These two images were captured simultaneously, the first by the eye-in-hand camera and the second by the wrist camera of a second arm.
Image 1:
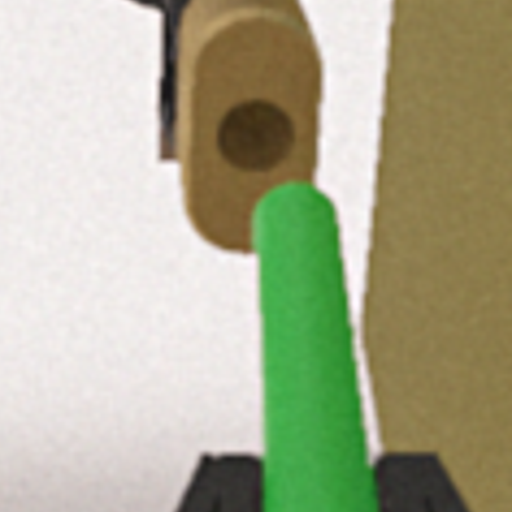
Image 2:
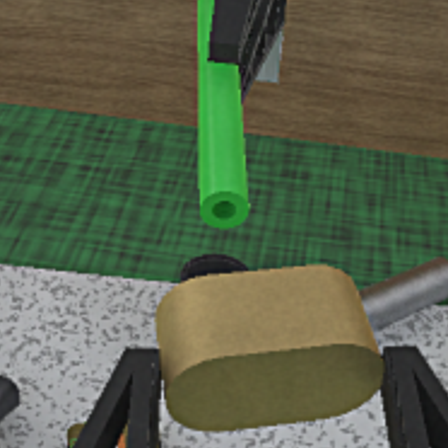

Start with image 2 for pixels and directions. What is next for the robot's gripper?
Tilt the held pipe's back end 7° to the left, pivoting on its tip. Move the held pipe 1 mm to the right and 2 mm nearer to the camera. Then slide it straight in.
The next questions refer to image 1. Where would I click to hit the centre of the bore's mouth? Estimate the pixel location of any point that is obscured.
(255, 136)
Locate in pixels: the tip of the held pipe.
(297, 220)
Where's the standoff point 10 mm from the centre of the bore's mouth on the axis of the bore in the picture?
(261, 165)
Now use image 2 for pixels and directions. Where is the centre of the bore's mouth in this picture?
(254, 307)
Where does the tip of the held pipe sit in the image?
(224, 210)
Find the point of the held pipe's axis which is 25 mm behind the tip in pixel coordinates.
(221, 130)
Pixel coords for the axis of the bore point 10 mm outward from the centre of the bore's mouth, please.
(245, 266)
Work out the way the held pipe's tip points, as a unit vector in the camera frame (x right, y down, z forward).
[0.02, 0.62, -0.78]
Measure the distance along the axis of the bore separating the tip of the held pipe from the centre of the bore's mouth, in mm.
29
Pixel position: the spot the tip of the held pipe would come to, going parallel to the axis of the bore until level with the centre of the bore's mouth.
(249, 318)
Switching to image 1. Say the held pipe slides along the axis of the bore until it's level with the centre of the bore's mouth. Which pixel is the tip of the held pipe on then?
(275, 130)
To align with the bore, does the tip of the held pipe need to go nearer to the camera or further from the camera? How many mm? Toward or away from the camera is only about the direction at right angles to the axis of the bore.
0 mm
